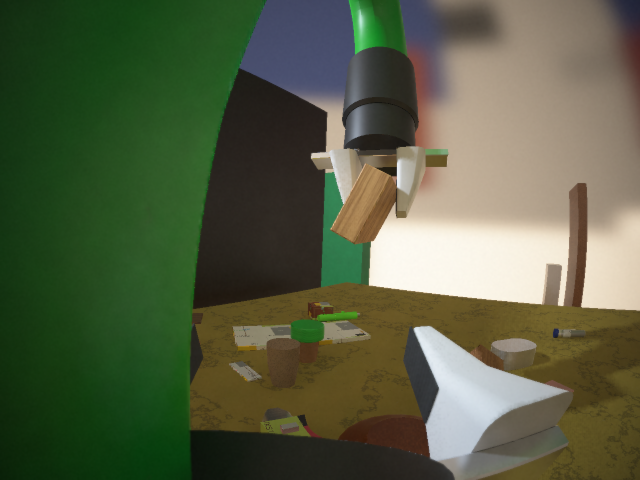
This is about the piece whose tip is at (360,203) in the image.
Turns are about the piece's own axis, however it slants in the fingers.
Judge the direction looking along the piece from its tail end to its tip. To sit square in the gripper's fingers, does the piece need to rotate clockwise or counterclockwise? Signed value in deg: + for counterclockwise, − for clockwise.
-27.9
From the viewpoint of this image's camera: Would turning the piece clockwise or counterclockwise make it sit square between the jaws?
counterclockwise
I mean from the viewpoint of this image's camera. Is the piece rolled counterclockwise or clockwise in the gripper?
clockwise
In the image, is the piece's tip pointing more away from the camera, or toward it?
toward
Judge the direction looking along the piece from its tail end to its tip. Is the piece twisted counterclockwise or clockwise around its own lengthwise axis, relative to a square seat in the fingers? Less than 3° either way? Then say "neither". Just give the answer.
counterclockwise
